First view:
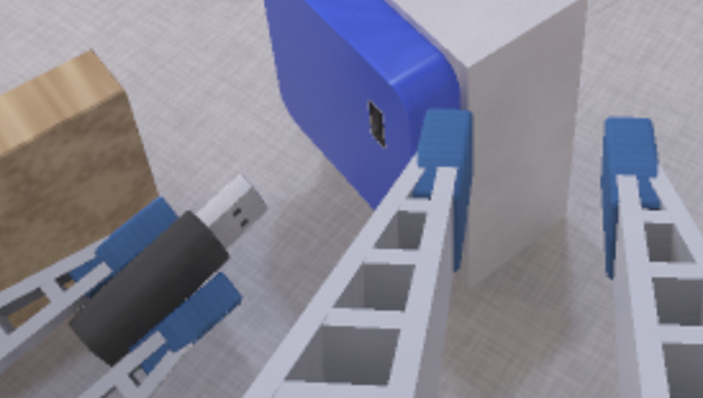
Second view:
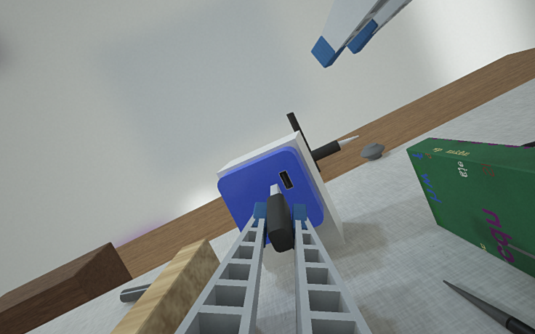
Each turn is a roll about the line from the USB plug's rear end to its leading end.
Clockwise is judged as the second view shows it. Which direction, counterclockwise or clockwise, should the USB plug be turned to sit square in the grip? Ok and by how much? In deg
24 degrees clockwise
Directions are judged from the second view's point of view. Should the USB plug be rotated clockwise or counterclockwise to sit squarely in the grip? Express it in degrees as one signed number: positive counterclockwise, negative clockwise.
-24
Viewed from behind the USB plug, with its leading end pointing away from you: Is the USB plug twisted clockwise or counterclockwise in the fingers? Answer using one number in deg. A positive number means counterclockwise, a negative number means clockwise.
24
